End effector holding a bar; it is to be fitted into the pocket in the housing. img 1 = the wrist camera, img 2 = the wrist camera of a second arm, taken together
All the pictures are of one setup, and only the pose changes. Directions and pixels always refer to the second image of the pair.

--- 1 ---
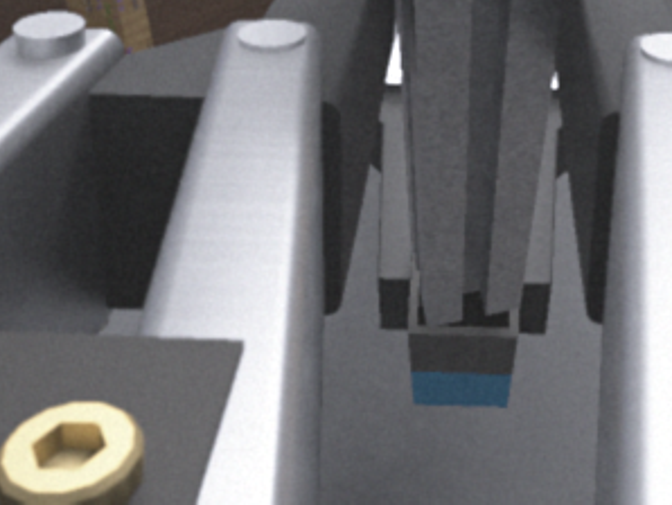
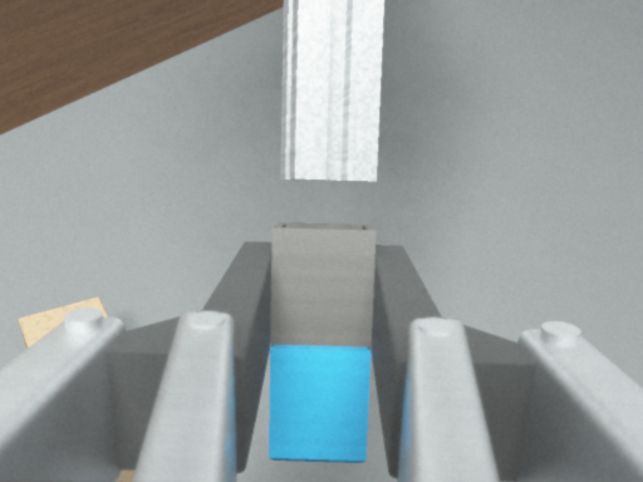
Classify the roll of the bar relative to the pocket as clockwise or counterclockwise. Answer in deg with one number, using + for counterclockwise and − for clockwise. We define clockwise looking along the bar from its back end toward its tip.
14

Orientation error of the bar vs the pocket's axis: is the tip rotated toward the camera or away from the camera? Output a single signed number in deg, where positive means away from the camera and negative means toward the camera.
0
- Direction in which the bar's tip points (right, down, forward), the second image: [-0.03, 0.99, 0.17]

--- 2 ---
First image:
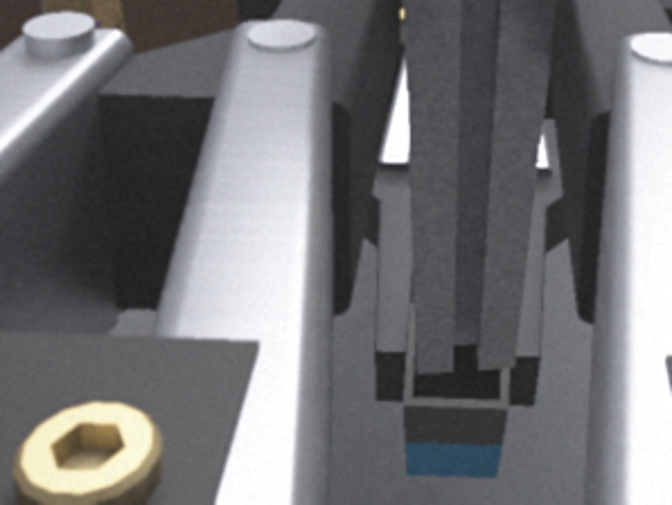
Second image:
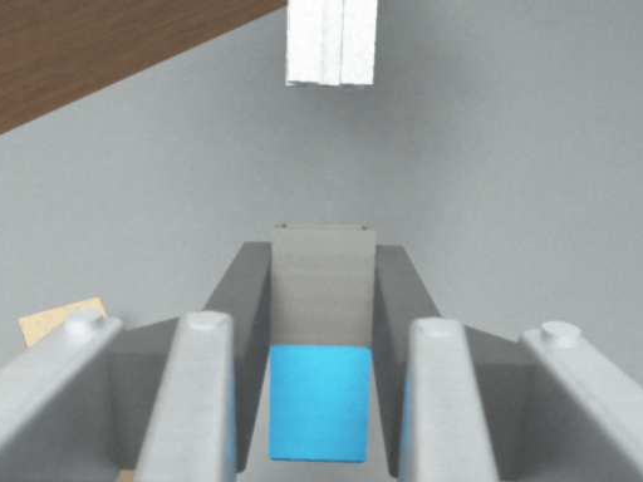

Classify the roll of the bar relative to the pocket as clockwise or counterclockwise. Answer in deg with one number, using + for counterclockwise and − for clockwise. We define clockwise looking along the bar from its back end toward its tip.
6

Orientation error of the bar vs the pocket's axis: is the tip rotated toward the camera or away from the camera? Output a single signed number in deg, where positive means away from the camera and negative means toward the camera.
3
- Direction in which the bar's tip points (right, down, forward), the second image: [-0.04, 0.97, 0.22]

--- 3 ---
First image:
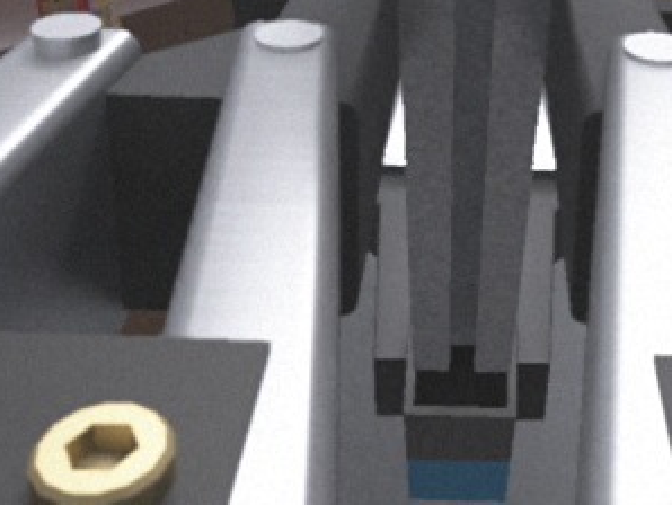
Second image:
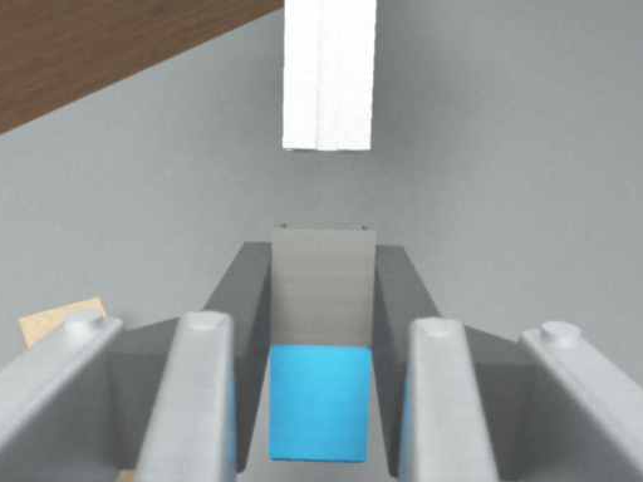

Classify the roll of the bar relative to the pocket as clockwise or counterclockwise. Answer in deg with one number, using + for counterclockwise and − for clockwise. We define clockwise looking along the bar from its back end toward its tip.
0

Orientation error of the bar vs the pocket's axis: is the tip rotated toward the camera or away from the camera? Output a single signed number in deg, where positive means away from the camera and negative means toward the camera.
0
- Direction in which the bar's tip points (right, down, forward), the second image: [-0.03, 0.99, 0.17]

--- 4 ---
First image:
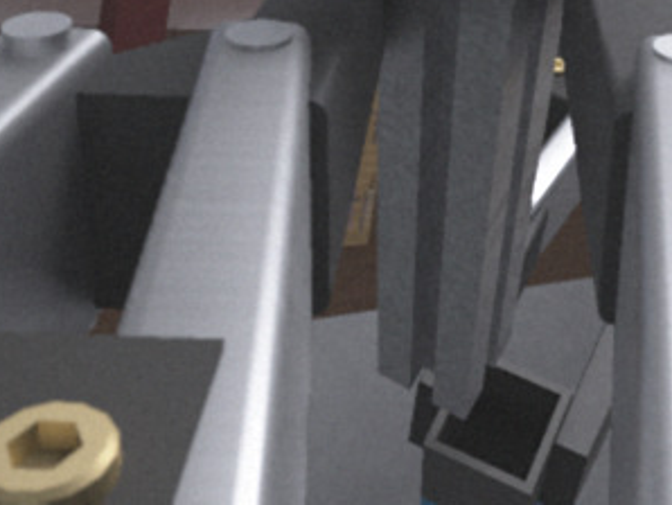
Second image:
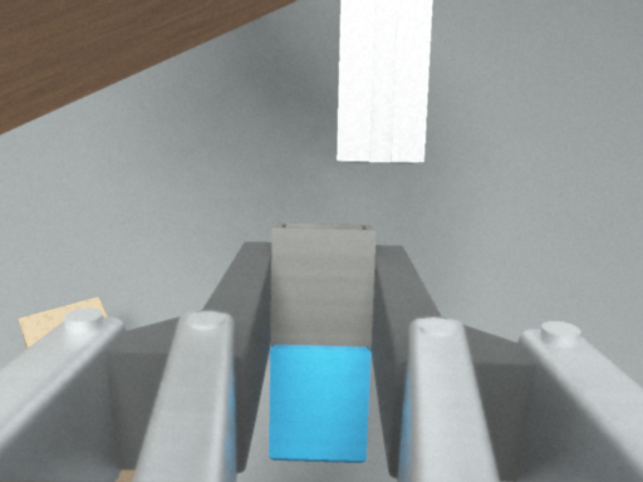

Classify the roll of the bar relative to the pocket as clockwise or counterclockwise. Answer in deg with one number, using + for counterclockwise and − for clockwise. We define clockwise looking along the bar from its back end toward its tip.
-4

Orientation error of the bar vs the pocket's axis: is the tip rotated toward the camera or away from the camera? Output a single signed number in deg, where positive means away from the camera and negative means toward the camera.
0
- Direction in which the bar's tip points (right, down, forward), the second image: [-0.02, 0.98, 0.18]

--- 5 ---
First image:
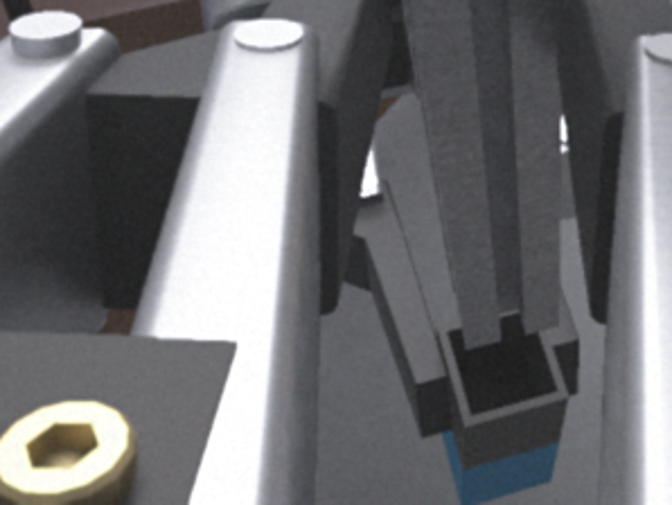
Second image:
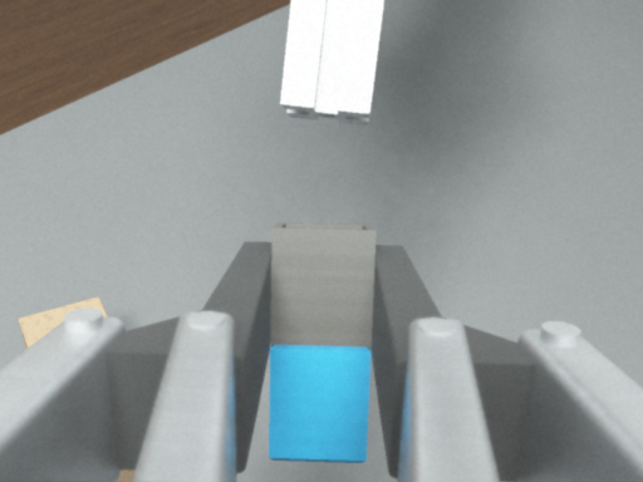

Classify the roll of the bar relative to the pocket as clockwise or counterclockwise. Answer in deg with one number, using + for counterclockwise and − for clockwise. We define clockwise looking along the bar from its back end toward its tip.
-3

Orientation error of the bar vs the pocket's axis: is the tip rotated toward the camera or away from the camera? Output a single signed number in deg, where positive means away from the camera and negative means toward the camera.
-2
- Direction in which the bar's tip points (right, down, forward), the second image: [-0.12, 0.98, 0.13]

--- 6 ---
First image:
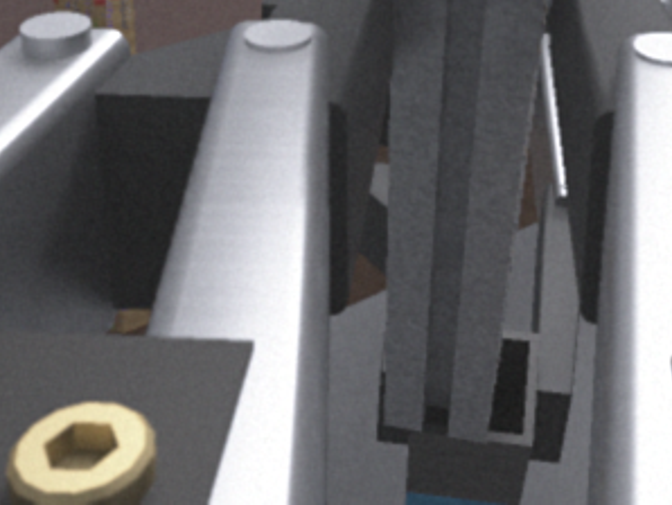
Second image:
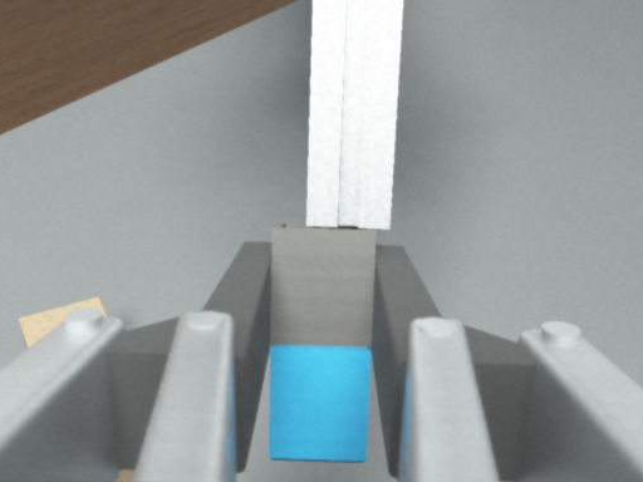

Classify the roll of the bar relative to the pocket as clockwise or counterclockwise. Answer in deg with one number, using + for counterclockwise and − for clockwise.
-4

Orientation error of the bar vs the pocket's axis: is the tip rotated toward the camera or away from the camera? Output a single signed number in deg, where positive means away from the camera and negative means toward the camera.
2
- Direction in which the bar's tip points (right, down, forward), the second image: [-0.03, 0.98, 0.20]
